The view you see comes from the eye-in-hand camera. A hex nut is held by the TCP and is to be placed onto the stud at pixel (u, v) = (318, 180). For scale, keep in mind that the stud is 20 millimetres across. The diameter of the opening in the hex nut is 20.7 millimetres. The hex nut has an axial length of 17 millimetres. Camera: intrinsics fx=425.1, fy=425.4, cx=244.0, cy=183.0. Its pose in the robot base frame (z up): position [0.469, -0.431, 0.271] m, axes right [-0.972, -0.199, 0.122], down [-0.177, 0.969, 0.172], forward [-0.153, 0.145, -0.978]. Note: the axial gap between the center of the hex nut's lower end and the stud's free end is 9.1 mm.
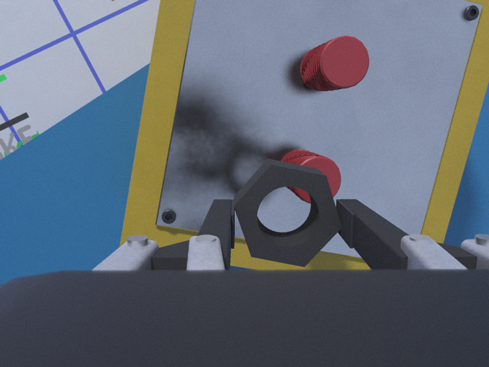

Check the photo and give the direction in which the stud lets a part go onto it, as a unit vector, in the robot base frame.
[0.00, 0.00, -1.00]
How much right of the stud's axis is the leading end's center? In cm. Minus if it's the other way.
-1.6
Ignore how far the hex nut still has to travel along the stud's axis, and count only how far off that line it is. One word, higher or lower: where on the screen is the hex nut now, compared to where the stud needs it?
lower
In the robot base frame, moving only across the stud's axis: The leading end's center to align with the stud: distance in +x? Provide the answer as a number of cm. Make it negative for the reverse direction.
-1.4
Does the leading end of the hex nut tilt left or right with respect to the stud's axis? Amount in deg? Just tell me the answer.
Right, 6°
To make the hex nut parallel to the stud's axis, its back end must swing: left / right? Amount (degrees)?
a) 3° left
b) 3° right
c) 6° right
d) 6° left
c
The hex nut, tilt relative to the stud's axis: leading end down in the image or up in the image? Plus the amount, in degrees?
0°
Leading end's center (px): (282, 205)
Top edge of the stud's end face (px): (318, 158)
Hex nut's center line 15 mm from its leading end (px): (287, 215)
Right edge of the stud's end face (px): (340, 180)
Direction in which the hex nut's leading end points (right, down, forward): [-0.01, -0.18, 0.98]
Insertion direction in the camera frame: [-0.12, -0.17, 0.98]
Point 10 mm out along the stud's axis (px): (325, 185)
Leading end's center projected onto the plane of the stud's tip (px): (278, 200)
